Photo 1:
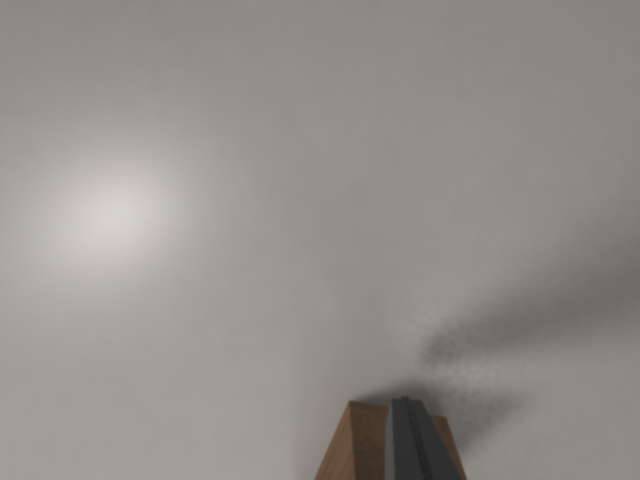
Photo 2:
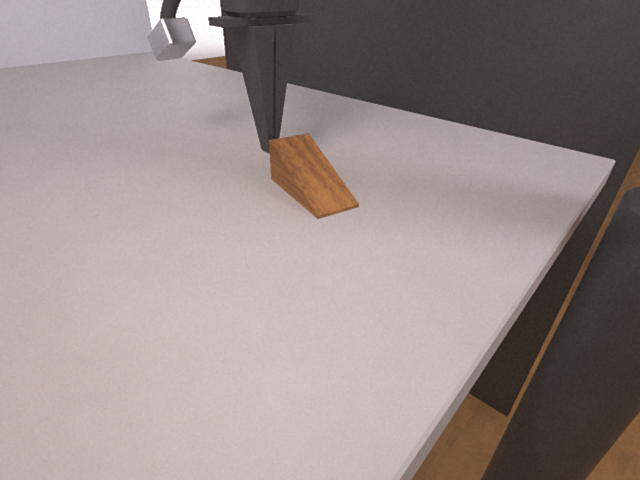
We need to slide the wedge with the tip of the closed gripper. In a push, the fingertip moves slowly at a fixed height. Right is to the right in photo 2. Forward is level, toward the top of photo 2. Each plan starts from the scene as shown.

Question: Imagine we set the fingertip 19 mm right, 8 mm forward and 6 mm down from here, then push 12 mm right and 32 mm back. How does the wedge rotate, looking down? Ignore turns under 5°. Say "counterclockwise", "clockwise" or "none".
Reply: none

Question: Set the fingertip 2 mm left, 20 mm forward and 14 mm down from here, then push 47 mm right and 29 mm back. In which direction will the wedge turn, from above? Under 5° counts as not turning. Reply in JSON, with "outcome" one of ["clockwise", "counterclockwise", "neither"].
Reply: {"outcome": "clockwise"}

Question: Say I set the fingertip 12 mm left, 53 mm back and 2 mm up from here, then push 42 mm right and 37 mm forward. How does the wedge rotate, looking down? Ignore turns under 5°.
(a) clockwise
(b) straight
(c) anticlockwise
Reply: a

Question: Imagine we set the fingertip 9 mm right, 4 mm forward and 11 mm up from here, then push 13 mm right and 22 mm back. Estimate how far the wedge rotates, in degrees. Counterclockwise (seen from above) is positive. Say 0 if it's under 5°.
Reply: 0
